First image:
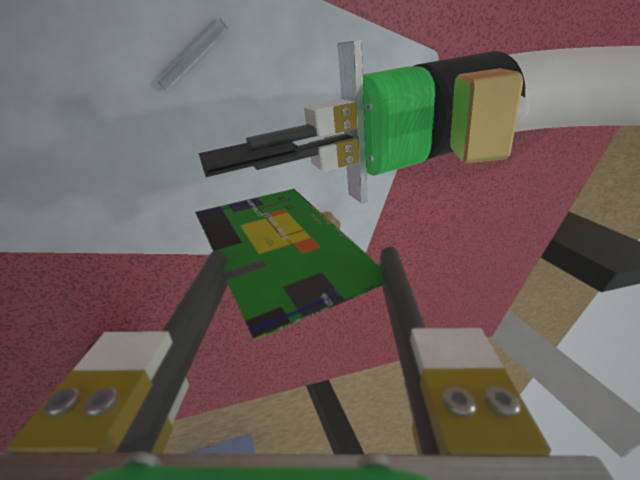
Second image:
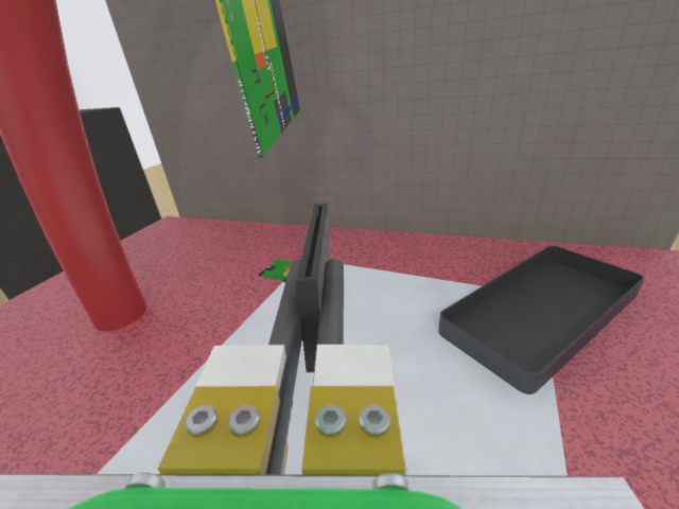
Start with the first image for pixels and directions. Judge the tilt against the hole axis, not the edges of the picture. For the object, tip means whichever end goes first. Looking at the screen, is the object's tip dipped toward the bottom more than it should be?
No
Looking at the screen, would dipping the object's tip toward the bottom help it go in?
Yes
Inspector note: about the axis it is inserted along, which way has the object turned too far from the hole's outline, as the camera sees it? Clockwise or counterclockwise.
clockwise
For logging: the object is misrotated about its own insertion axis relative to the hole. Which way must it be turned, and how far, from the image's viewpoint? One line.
counterclockwise 5 degrees
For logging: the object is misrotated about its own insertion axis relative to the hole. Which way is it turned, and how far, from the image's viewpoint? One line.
clockwise 5 degrees
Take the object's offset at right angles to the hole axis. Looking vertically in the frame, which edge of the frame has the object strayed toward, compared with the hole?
The bottom edge
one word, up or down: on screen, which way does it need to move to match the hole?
up
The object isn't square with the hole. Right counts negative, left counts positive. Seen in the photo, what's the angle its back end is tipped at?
-7°
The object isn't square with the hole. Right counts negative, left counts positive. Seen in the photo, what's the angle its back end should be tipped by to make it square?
7°
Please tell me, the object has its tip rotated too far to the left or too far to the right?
Too far to the left.
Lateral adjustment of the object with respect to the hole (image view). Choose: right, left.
Right
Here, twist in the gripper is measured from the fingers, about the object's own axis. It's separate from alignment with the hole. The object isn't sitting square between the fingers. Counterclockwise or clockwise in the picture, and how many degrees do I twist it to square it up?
Counterclockwise, 3°
